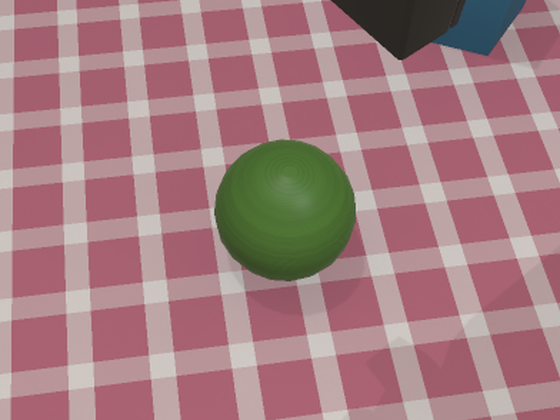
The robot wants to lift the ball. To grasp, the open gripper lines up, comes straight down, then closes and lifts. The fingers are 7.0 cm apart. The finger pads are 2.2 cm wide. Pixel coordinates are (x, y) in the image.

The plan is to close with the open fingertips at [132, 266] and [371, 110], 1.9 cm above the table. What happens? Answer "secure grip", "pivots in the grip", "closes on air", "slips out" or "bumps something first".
secure grip
